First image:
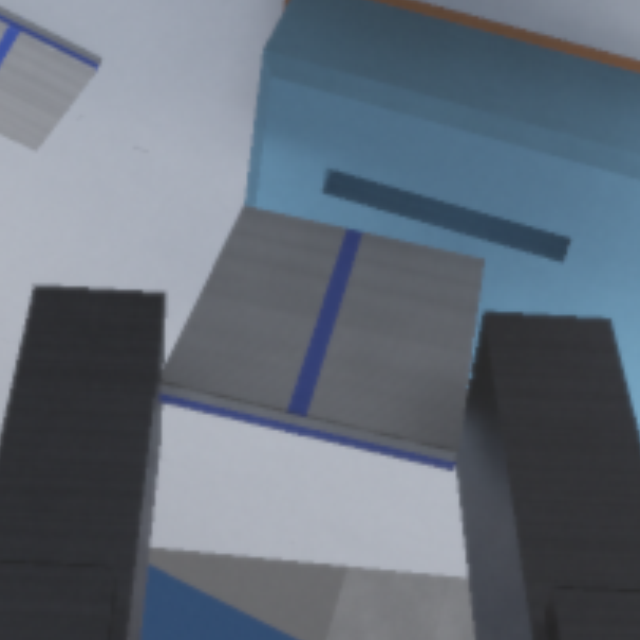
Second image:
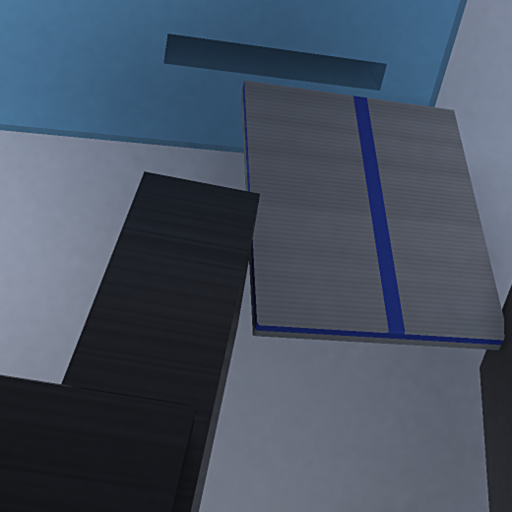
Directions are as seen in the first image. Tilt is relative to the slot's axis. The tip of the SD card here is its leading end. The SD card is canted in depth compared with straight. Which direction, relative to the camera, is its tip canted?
Away from the camera

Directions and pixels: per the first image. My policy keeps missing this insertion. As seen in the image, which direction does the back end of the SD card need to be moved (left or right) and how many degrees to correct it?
Left, 3 degrees

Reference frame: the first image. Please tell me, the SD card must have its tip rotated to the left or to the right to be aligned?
To the right.

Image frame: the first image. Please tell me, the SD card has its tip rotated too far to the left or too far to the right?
Too far to the left.

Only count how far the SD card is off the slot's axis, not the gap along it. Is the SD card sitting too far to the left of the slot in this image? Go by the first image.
Yes

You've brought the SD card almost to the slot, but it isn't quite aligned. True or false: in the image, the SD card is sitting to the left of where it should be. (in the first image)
True
